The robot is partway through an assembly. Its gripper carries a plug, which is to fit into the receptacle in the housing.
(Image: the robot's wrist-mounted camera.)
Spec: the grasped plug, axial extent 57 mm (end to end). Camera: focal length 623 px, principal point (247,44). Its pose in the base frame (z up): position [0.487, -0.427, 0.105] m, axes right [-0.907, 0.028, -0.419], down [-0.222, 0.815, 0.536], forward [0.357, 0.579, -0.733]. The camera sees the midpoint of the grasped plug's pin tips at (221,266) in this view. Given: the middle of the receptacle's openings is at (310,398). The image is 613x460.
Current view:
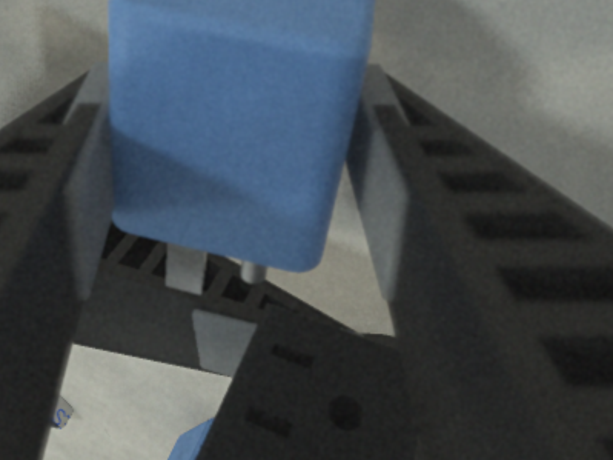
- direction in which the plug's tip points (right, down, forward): [-0.10, 0.86, 0.50]
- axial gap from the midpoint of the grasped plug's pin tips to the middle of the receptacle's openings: 10.0 mm
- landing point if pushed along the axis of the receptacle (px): (220,305)
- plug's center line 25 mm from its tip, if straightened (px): (226,153)

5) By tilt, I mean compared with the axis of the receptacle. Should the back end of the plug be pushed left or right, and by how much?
Left, 3°

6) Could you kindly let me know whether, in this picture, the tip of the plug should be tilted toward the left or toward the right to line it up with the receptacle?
The tip should be tilted toward the right.

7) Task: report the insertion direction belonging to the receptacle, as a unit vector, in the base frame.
[0.00, 0.98, 0.18]

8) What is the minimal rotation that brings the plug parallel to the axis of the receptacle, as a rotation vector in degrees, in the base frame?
[3, -1, 4]

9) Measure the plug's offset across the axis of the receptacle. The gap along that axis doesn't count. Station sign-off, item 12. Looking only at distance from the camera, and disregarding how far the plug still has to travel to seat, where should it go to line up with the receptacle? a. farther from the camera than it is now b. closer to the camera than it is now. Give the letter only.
b

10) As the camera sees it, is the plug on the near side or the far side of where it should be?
the far side

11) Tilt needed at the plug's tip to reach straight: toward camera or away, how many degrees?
Toward, 4°

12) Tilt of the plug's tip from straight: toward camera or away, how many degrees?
Away, 4°

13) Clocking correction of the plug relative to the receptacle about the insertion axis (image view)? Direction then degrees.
CW 10 deg
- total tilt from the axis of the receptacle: 5°
